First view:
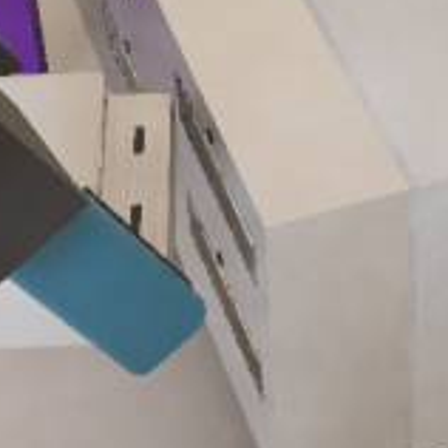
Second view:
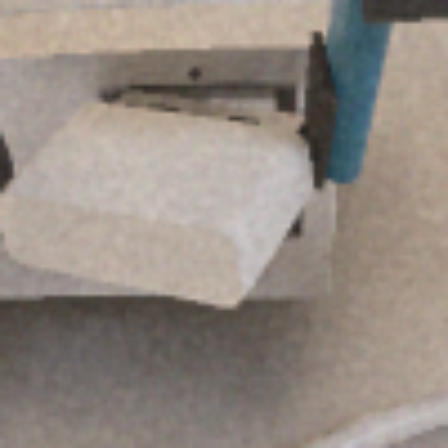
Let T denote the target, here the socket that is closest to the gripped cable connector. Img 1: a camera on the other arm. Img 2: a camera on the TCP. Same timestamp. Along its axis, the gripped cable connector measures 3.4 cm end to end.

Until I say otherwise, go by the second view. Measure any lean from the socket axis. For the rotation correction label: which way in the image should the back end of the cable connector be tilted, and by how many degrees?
Right, 16.7°

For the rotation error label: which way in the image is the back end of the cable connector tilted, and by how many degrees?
Left, 16.7°

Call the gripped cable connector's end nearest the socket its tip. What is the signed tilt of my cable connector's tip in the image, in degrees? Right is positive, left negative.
16.7°

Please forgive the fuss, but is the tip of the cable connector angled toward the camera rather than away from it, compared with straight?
Yes

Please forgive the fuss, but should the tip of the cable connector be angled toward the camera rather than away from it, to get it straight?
No

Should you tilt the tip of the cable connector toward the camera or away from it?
away

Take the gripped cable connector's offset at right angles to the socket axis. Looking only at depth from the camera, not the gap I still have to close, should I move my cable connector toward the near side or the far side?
Toward the far side.

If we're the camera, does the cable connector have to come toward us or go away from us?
away from us

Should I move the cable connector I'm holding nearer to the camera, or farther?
I should move it farther.

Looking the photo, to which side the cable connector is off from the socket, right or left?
Right
